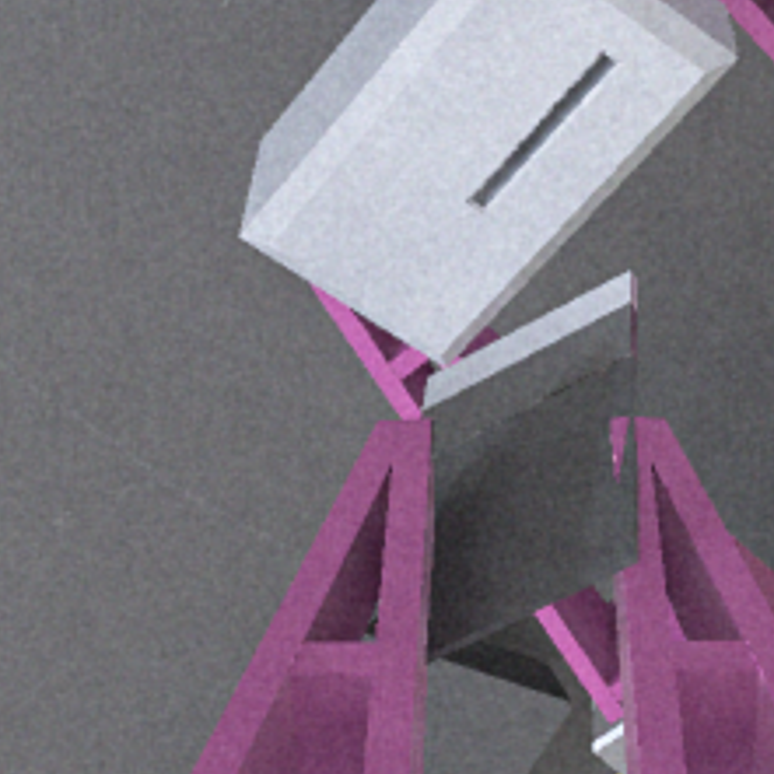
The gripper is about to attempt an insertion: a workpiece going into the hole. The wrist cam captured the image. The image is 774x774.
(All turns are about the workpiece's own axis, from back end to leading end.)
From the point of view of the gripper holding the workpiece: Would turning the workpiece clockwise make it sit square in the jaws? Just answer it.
Yes
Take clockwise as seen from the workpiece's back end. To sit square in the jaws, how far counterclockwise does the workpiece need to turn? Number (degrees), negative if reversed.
-31.5
